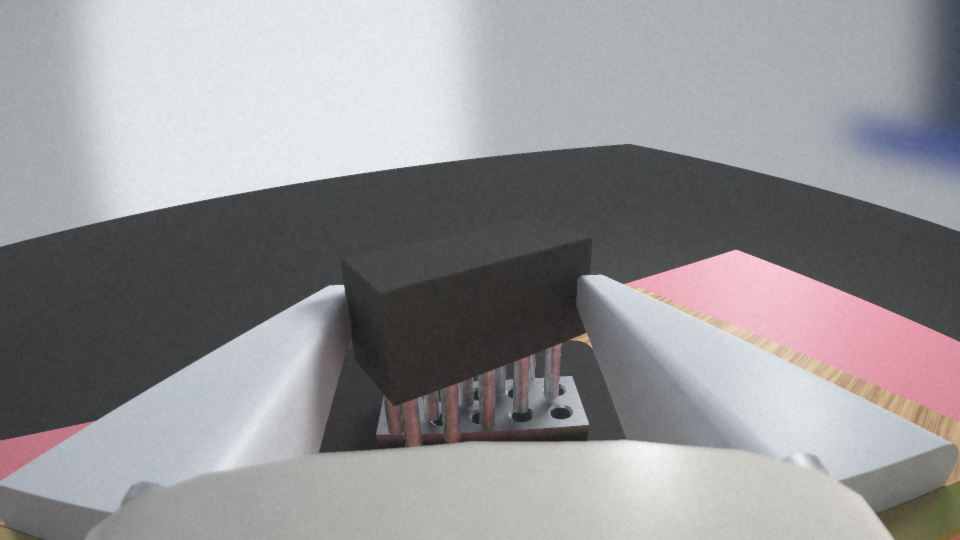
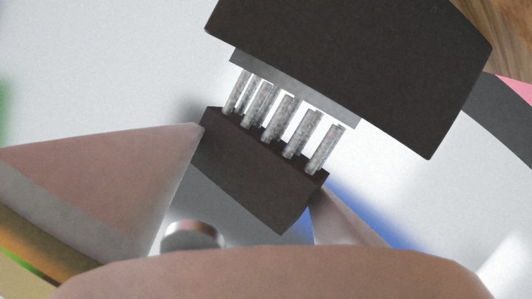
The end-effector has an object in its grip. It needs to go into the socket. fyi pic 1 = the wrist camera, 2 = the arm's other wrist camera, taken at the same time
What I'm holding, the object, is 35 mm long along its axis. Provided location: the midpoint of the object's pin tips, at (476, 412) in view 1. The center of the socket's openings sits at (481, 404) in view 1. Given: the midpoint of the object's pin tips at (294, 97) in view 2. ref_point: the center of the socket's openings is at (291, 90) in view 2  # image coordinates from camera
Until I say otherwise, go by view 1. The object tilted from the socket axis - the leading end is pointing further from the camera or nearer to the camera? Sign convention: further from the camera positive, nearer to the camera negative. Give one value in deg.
0
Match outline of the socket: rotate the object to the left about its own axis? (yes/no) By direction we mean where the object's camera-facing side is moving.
Yes
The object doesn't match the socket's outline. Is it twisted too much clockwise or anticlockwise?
anticlockwise
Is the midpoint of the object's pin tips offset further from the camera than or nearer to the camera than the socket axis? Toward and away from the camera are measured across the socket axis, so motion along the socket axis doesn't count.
Nearer
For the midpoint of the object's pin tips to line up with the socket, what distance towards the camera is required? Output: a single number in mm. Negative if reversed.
-4
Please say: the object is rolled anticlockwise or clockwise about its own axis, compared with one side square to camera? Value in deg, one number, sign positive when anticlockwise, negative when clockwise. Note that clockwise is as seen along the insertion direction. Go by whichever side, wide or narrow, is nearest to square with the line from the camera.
32
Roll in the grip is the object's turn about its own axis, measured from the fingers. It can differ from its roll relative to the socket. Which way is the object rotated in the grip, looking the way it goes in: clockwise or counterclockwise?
counterclockwise
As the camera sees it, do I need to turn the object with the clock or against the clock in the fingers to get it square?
with
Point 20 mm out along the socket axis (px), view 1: (478, 319)
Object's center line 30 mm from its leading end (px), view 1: (471, 274)
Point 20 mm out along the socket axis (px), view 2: (260, 144)
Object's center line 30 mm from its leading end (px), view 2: (248, 177)
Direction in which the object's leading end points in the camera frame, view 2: [0.48, -0.82, -0.31]
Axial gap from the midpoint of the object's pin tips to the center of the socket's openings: 1 mm
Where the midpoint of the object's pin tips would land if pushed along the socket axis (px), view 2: (296, 94)
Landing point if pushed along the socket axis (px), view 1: (476, 416)
